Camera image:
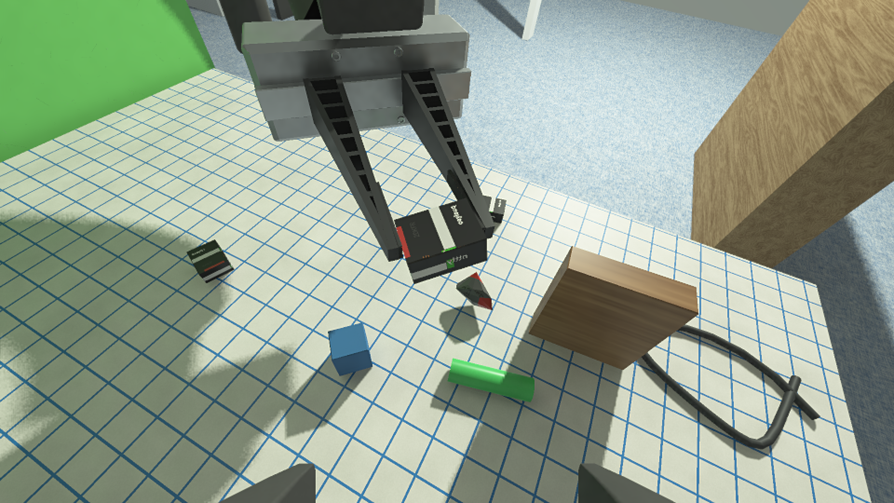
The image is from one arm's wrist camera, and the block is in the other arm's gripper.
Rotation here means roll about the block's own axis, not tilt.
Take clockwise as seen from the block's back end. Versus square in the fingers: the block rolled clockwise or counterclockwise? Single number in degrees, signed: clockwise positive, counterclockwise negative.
+10
